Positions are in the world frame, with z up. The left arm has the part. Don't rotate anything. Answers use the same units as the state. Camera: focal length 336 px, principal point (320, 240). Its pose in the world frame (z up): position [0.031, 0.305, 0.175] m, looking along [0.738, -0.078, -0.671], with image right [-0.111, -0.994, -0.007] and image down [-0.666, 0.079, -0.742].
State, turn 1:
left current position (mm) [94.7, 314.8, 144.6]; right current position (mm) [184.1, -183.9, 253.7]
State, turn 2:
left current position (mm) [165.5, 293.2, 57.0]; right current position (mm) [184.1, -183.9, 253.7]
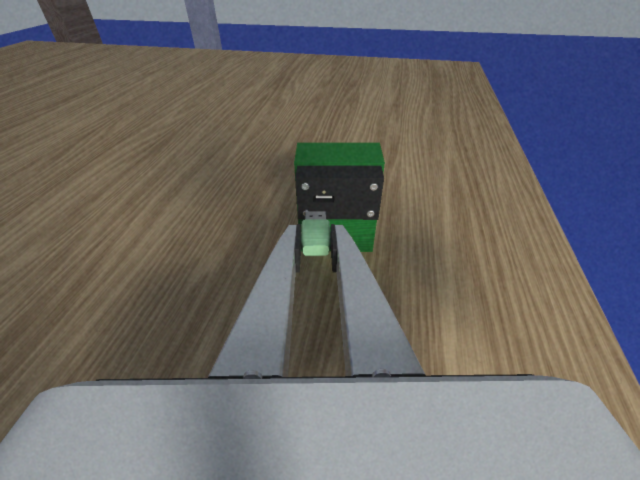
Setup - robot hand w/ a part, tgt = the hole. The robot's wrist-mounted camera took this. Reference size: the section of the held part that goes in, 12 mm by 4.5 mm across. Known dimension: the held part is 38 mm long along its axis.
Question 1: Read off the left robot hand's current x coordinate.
165.5 mm
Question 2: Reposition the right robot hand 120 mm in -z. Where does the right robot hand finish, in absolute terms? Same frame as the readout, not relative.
[184.1, -183.9, 133.7]
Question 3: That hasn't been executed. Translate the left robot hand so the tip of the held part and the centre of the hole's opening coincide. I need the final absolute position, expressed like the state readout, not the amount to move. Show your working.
Now at [165.5, 293.2, 57.0]
Move by [6.4, -5.8, 6.5]
x: 165.5 + 6.4 = 171.9
y: 293.2 - 5.8 = 287.4
z: 57.0 + 6.5 = 63.5
Answer: [171.9, 287.4, 63.5]
